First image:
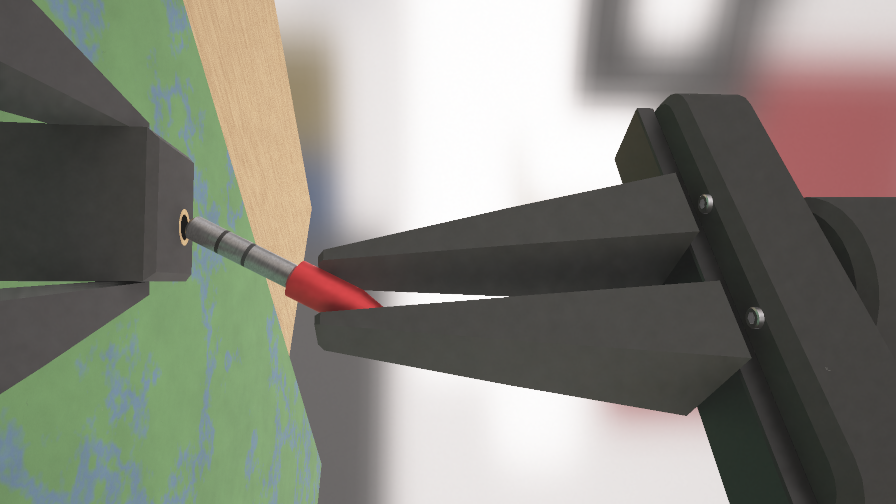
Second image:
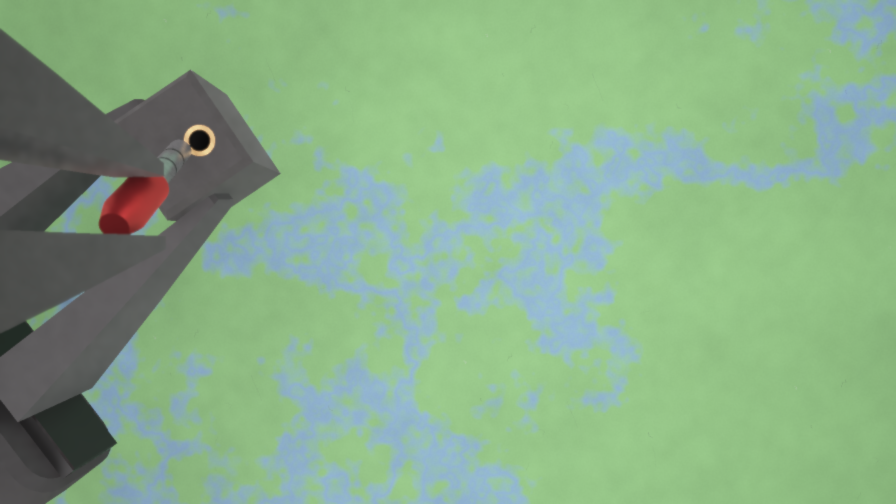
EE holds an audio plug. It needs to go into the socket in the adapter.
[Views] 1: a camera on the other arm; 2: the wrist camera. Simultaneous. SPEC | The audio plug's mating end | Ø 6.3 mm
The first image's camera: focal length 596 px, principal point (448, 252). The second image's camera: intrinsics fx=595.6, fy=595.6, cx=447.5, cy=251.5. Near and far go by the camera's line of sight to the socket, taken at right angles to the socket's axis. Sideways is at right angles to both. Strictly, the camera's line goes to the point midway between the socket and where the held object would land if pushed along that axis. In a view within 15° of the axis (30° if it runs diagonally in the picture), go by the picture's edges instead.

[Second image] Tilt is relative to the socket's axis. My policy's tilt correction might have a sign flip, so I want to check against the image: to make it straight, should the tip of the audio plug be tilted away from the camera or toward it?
The tip should be tilted toward the camera.

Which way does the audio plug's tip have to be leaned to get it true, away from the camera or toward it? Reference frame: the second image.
Toward

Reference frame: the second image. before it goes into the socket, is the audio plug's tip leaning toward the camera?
no

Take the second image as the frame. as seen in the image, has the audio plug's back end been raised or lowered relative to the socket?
it's been lowered.

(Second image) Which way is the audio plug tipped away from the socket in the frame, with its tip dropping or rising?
rising

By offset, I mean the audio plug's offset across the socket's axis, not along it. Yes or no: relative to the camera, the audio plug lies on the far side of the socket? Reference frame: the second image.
Yes

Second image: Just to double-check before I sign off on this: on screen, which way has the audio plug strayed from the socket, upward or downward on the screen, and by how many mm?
Downward, 4.4 mm
